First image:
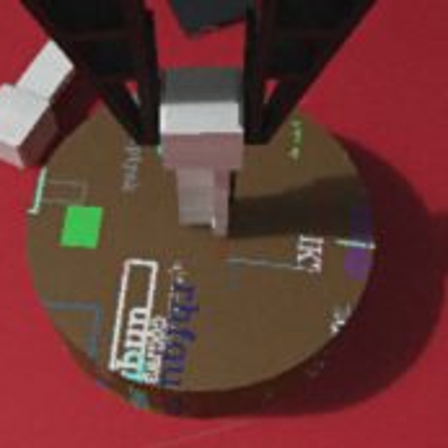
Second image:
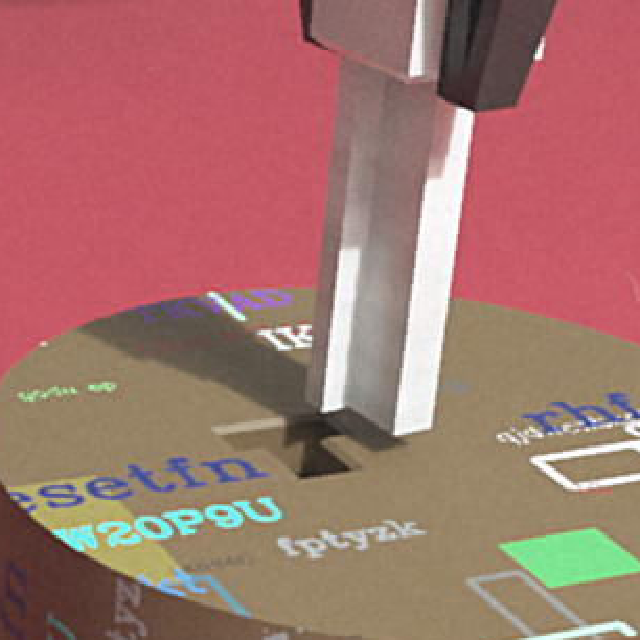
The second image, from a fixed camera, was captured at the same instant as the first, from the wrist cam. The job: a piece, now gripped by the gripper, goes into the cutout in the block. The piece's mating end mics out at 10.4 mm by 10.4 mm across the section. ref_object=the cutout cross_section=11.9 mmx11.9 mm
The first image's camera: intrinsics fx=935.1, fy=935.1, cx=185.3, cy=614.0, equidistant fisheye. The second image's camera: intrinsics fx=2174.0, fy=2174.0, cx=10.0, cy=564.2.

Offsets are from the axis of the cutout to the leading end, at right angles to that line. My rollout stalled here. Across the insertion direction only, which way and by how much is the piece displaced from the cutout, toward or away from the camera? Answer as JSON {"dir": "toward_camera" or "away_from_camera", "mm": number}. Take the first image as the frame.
{"dir": "toward_camera", "mm": 8.1}
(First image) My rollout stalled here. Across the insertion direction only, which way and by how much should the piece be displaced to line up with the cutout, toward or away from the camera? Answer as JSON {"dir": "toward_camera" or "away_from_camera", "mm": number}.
{"dir": "away_from_camera", "mm": 8.1}
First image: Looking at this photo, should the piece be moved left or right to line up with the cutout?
It should be moved right.
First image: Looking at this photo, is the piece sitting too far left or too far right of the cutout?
It's sitting too far left.
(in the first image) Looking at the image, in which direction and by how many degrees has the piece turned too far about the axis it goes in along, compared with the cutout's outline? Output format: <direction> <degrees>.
counterclockwise 7
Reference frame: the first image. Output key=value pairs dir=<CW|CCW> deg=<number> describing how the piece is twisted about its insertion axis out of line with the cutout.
dir=CCW deg=7
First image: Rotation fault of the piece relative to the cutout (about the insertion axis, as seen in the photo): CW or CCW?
CCW
